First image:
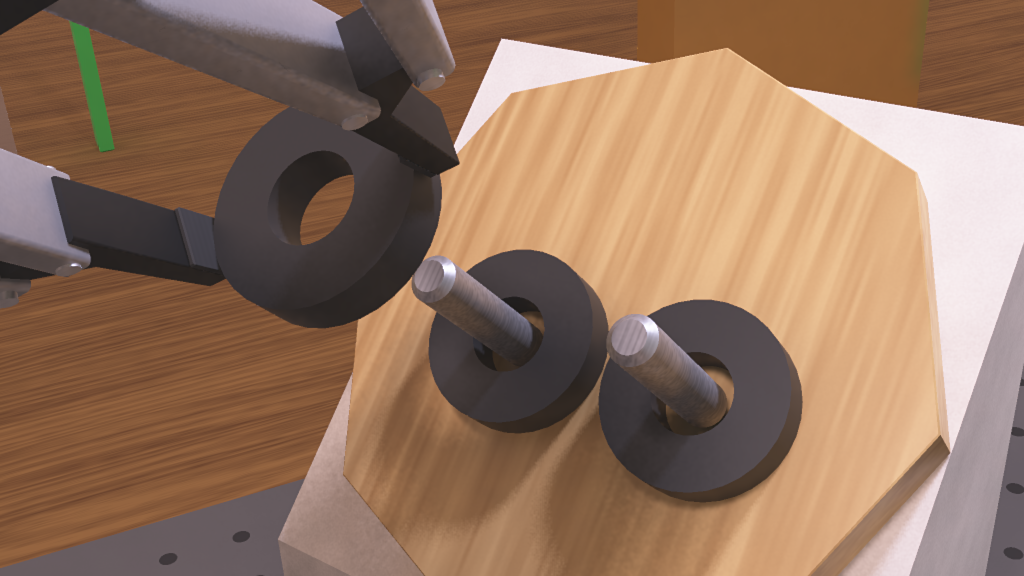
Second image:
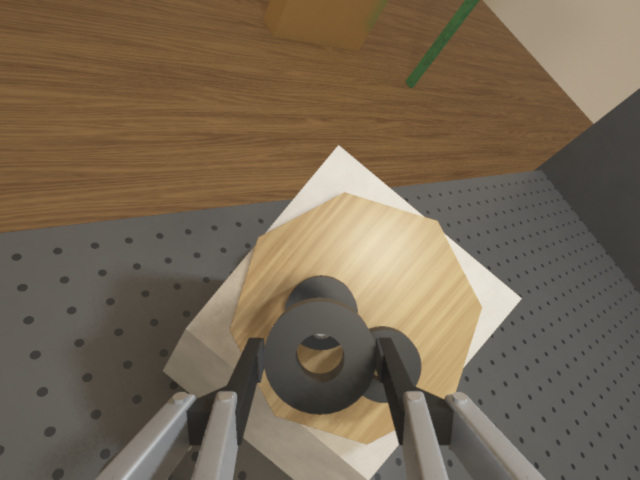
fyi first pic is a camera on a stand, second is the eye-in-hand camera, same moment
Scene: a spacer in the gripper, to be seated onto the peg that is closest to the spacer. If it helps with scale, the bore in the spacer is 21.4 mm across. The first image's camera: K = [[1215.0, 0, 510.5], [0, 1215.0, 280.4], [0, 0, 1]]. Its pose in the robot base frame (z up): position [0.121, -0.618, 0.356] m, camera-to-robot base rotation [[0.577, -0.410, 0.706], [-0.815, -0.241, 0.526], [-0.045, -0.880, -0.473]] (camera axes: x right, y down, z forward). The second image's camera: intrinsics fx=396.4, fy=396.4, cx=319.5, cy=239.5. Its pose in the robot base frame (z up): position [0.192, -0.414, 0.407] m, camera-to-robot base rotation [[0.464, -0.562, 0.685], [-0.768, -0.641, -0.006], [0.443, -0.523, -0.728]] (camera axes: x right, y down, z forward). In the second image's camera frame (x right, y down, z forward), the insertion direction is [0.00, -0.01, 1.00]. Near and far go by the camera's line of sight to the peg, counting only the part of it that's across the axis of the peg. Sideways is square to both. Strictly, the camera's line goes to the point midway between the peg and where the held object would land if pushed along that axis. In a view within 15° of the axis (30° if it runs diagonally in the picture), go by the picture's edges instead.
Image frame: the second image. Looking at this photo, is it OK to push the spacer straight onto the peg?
Yes. It's lined up and straight, so guide it straight on.

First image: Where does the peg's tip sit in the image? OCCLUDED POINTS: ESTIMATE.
(429, 275)

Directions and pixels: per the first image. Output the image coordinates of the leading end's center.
(341, 220)

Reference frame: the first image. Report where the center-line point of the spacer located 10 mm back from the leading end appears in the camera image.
(315, 201)

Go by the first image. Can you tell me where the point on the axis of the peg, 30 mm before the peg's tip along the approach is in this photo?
(362, 227)

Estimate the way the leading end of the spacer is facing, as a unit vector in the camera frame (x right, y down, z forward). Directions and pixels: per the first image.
[0.43, 0.35, 0.83]

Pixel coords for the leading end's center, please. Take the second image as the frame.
(319, 350)

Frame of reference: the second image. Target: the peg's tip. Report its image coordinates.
(321, 328)

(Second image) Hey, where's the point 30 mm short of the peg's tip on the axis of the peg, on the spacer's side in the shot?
(321, 343)

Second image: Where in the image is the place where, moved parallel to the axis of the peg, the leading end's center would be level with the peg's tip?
(319, 331)

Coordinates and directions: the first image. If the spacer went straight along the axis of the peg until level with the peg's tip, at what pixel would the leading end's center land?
(427, 281)
